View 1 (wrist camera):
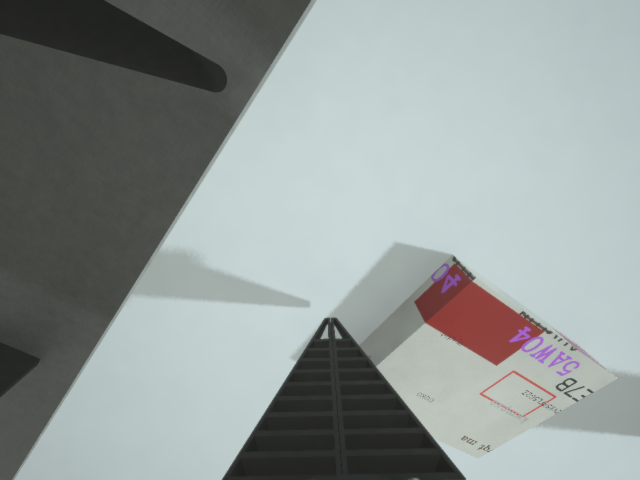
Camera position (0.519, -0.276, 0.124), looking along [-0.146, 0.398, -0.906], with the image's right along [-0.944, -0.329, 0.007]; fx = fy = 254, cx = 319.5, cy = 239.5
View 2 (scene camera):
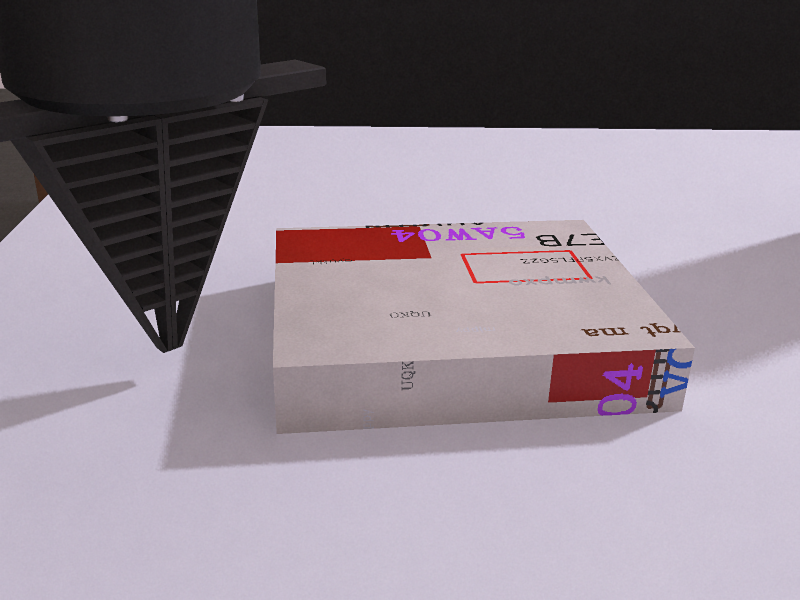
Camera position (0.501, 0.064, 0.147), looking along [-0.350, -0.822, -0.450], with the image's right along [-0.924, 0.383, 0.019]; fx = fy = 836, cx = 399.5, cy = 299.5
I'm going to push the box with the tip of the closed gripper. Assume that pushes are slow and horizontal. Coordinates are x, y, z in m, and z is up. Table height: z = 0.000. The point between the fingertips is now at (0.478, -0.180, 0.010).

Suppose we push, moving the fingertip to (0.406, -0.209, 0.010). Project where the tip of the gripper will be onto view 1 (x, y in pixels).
(466, 315)

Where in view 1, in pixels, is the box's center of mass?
(467, 371)

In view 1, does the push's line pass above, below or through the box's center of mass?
Above it

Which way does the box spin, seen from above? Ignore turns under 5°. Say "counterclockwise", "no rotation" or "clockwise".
clockwise

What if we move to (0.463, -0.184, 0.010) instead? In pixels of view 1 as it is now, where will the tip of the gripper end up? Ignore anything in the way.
(357, 322)

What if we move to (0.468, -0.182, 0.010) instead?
(348, 322)

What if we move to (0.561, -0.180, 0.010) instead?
(184, 281)

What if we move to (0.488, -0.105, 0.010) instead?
(279, 396)

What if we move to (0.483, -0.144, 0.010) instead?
(303, 359)
